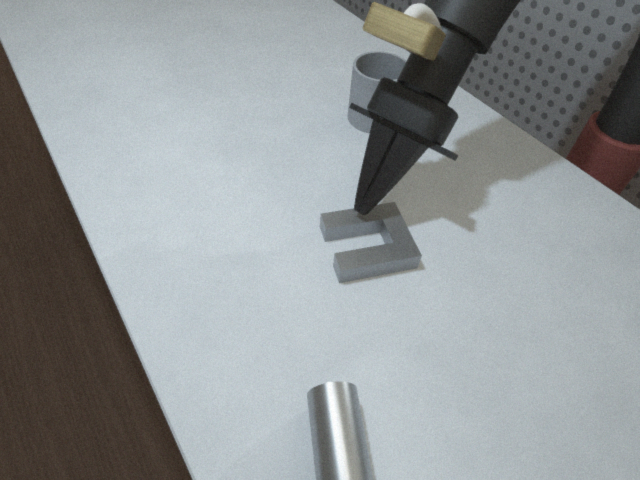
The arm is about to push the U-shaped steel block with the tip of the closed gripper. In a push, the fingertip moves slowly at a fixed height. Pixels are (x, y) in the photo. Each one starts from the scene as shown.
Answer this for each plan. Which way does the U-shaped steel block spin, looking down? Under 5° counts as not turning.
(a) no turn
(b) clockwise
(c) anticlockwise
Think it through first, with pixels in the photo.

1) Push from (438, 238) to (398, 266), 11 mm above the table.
Center of mass: (372, 239)
Looking along the push, its line passes 42 mm left of the center of mass.
Pushing on the left turns it clockwise.
Answer: b

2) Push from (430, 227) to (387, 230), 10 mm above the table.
Center of mass: (372, 239)
Looking along the push, its line passes 12 mm right of the center of mass.
Pushing on the right turns it counterclockwise.
Answer: c

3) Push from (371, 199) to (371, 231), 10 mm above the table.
Center of mass: (372, 239)
Looking along the push, its line passes 1 mm right of the center of mass.
That leaves almost no lever to turn it.
Answer: a
